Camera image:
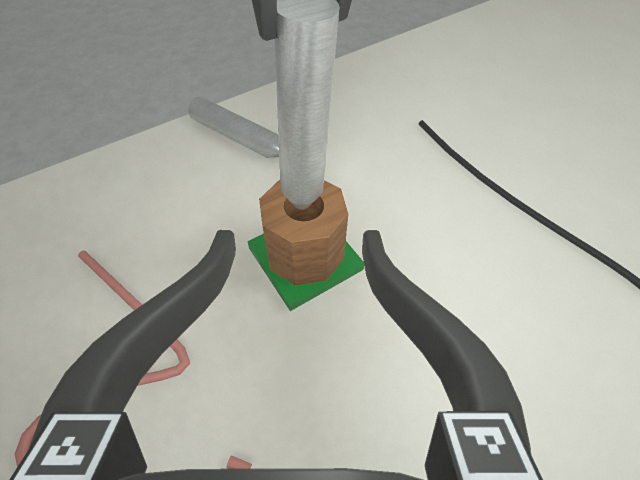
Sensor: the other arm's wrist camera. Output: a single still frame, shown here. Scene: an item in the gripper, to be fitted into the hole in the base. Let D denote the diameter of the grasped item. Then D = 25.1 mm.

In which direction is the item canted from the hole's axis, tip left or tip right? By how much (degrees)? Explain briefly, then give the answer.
Tip at (301,202)
50 mm back along its center line: (303,139)
If it were straight, that would be at (298,138)
The difference has a component of 4.4 px right
At about 1.95 px/mm, that's 4.4 / 1.95 = 2.3 mm
Its top leans asin(2.3 / 50) = 3° that way, so its tip points left
Answer: 3 degrees left
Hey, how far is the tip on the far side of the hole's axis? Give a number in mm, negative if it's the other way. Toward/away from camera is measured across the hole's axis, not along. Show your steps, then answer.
Tip at (301,202), hole at (303,205)
Gap along the axis ≈ 18.1 mm
Pushed straight in, it lands at (302,221)
Its miss has a component of 15.8 px toward the camera
Scale that way ≈ 1.16 px/mm
Offset = 15.8 / 1.16 = 13.6 mm
Answer: -13.6
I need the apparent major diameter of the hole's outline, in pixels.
40
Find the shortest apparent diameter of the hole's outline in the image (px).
30
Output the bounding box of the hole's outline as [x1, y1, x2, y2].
[283, 190, 324, 221]
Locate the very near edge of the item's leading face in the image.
(301,209)
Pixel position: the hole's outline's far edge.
(303,190)
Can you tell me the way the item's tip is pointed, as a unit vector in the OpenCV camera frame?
[-0.05, 0.57, 0.82]
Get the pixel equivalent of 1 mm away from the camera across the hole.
1.1
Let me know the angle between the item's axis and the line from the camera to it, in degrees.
40
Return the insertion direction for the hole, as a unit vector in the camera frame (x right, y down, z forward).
[-0.01, 0.59, 0.81]
